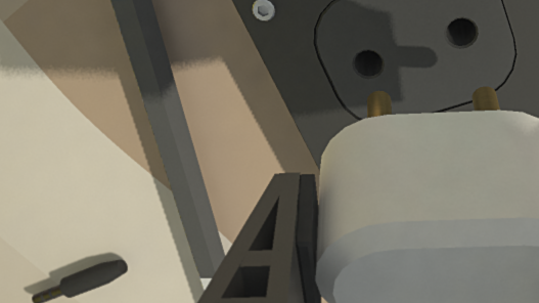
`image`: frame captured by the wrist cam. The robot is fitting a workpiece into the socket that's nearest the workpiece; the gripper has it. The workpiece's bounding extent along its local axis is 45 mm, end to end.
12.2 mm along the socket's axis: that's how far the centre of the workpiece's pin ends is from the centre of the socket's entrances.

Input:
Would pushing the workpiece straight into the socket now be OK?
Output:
No. Tilt the workpiece's tail end 7° left and 8° towards the camera, pivoting on its leading end. Turn it 21° counterclockwise, as seen from its tail end. Shift the workpiece 4.1 mm left and 3.5 mm towards the camera. Then slide it straight in.

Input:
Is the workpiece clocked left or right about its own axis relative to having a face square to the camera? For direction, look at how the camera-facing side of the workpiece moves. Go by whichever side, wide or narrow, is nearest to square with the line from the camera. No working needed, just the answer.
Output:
Right
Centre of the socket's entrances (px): (413, 49)
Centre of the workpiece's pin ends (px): (431, 96)
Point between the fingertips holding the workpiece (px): (445, 209)
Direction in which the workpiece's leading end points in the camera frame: [0.01, -0.70, 0.72]
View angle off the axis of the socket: 25°
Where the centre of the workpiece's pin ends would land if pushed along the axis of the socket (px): (433, 67)
